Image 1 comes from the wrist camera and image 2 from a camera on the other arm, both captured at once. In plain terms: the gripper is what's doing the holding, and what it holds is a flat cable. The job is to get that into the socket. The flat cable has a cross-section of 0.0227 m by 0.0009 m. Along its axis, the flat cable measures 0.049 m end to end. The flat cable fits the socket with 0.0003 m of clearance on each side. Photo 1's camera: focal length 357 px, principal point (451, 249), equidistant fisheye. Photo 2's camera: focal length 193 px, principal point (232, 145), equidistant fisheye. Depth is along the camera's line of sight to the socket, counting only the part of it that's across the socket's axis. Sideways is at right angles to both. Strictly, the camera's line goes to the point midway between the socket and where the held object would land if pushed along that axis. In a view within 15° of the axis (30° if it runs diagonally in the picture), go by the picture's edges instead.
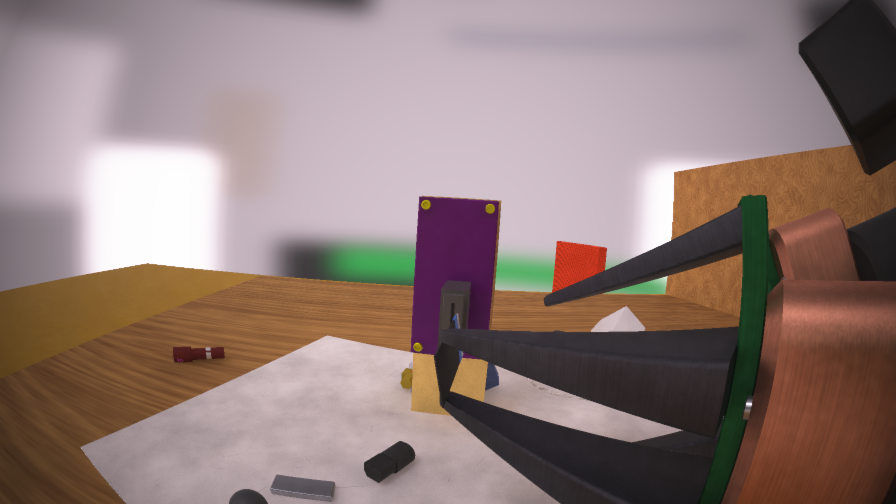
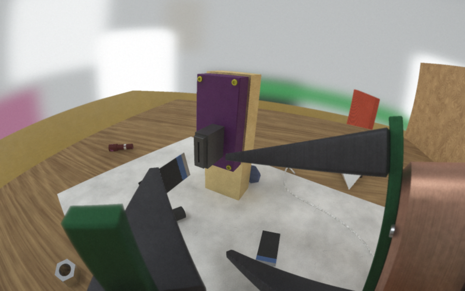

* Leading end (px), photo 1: (459, 334)
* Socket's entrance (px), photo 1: (451, 323)
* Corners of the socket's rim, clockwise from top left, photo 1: (451, 303), (454, 303), (451, 342), (449, 342)
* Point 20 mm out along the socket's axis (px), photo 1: (447, 333)
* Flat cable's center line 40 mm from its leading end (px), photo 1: (443, 371)
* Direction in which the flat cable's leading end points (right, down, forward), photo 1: [0.18, -0.16, 0.97]
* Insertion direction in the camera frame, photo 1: [0.10, -0.06, 0.99]
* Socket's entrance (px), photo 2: (198, 152)
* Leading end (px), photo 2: (187, 164)
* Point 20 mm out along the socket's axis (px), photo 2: (186, 161)
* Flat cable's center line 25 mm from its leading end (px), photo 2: (166, 178)
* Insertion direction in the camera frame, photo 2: [0.45, -0.35, 0.82]
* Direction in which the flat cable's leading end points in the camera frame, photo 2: [0.52, -0.42, 0.75]
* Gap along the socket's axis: 26.8 mm
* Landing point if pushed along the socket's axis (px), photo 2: (203, 152)
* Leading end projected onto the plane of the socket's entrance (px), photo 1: (463, 320)
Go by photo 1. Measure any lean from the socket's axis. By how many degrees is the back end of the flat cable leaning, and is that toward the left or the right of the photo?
3°, toward the left.
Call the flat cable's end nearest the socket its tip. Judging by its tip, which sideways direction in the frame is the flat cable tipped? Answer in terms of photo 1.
Right
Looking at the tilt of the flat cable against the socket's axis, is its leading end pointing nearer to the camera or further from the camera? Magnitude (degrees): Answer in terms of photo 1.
Nearer, 7°
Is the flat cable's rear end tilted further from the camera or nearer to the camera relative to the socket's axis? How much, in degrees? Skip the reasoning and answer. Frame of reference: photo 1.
Further, 7°
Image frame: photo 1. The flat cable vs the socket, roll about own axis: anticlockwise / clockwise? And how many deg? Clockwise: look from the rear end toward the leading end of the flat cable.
Anticlockwise, 10°
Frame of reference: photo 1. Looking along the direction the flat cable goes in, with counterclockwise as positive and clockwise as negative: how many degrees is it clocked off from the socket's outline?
10°
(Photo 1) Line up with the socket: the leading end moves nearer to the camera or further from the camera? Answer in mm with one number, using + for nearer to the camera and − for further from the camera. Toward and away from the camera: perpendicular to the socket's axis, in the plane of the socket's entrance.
-3.7
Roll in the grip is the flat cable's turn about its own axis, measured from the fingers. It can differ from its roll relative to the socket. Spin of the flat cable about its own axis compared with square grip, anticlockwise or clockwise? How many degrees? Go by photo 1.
Anticlockwise, 6°
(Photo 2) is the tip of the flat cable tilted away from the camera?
no
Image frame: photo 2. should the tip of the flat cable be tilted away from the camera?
yes
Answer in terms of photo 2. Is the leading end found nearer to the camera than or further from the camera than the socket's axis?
Nearer
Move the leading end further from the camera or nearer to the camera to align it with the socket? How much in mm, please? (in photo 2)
Further, 6.4 mm
